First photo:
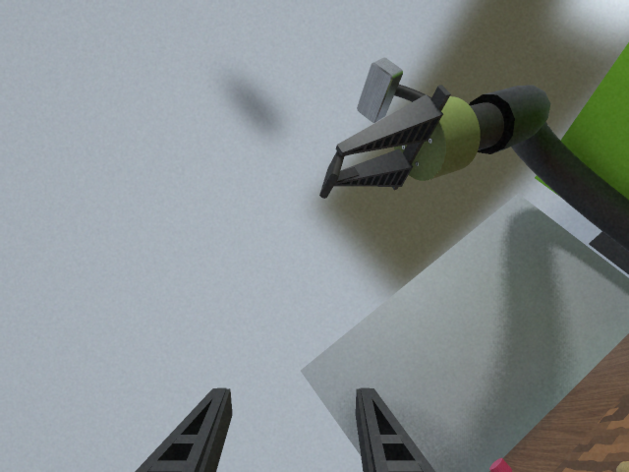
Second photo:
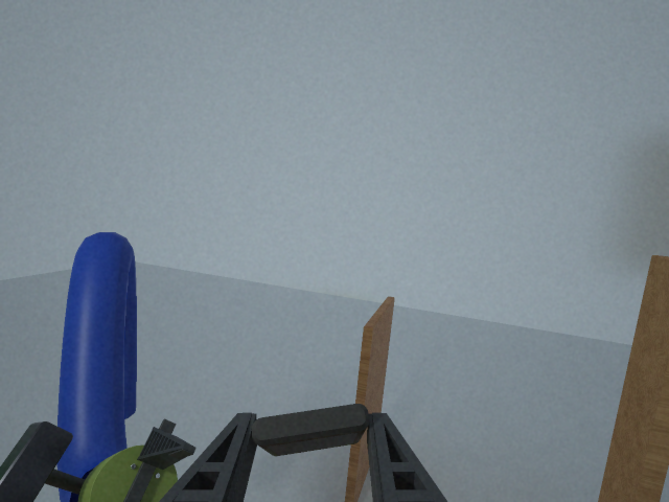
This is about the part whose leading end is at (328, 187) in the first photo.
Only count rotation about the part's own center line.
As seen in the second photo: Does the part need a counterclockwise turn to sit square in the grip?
no
